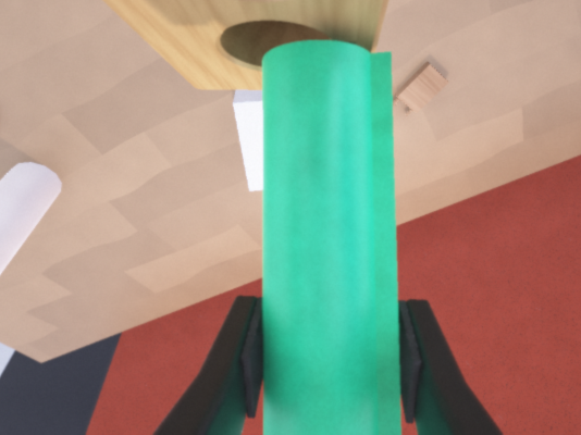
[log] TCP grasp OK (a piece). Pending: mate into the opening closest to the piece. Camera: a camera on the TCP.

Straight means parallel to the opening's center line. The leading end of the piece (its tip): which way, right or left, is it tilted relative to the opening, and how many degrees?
Left, 2°
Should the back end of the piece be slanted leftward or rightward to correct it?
It should be slanted leftward.
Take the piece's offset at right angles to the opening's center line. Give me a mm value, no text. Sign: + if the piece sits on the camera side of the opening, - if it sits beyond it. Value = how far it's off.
1.2
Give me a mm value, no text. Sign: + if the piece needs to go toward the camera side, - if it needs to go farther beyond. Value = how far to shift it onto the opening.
-1.2
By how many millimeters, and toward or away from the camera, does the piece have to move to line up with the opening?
1.2 mm away from the camera.
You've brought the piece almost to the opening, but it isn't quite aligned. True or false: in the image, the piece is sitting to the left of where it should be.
False
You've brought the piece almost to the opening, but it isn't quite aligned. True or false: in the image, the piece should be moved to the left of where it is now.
True
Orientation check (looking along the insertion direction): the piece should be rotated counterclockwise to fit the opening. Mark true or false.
False
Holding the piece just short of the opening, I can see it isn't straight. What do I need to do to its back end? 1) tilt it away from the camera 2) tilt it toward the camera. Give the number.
2
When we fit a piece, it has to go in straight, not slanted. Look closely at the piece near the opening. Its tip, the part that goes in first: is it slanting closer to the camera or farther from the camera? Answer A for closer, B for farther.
A
